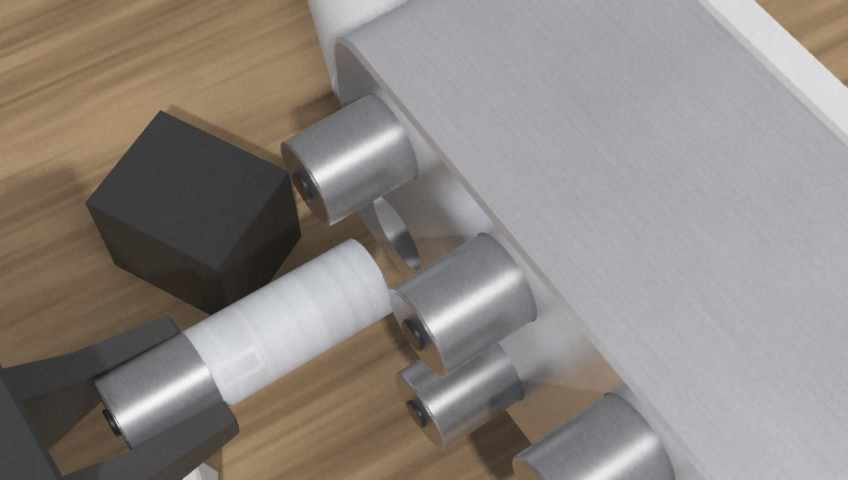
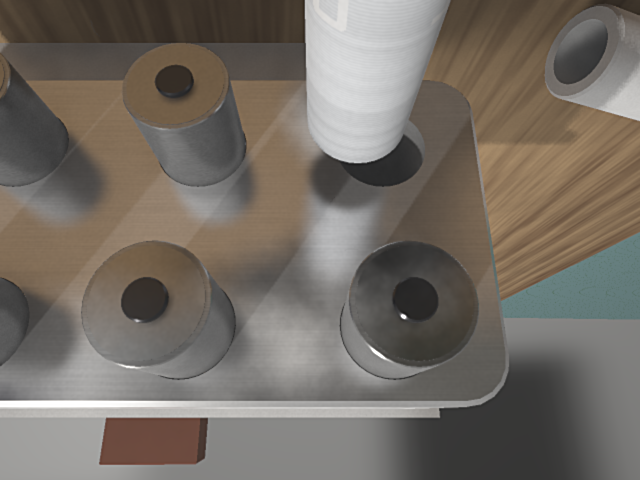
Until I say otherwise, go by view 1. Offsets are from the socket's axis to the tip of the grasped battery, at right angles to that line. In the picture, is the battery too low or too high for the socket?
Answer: It's too low in the picture.
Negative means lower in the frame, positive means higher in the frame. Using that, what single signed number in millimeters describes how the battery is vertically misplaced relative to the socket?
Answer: -5.8 mm
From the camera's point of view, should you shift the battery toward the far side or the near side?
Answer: The far side
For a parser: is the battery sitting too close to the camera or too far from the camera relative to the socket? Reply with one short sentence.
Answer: It is too close to the camera.
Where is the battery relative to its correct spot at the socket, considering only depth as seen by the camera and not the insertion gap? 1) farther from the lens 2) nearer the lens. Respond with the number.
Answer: 2
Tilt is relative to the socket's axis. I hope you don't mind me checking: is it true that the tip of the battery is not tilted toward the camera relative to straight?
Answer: Yes
